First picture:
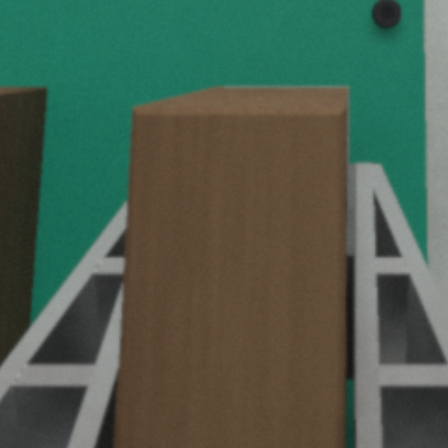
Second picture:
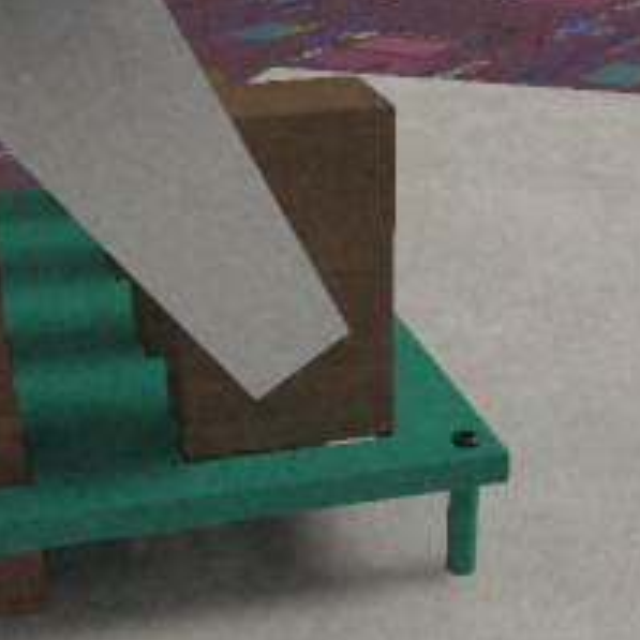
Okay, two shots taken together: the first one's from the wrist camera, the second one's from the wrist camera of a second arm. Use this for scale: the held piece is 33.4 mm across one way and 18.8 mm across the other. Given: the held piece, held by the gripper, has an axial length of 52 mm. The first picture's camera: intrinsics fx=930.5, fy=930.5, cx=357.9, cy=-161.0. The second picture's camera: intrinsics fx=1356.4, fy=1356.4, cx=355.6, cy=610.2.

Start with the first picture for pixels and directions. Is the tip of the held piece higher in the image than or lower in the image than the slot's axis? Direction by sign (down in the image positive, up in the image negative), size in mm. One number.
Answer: -0.3

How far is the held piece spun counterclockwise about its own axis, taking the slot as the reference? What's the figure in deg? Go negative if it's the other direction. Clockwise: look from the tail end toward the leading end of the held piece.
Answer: 0

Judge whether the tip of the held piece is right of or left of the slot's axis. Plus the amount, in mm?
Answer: Right, 0.1 mm
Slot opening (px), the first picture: (278, 214)
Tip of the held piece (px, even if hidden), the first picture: (278, 212)
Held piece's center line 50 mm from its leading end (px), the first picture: (234, 310)
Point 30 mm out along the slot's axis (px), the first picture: (256, 262)
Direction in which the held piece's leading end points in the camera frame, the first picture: [-0.01, 0.22, 0.97]
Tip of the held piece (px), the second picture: (279, 423)
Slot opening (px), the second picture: (277, 424)
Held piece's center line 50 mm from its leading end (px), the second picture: (265, 106)
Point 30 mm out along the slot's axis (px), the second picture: (269, 244)
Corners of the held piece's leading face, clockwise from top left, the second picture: (173, 413), (359, 390), (388, 434), (191, 460)
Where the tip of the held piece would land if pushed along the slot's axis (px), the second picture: (279, 424)
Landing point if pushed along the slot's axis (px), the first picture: (279, 212)

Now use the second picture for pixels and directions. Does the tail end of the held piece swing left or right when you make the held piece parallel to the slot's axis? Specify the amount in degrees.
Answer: 0 deg

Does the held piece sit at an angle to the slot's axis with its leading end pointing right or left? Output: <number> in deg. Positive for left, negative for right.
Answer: 0
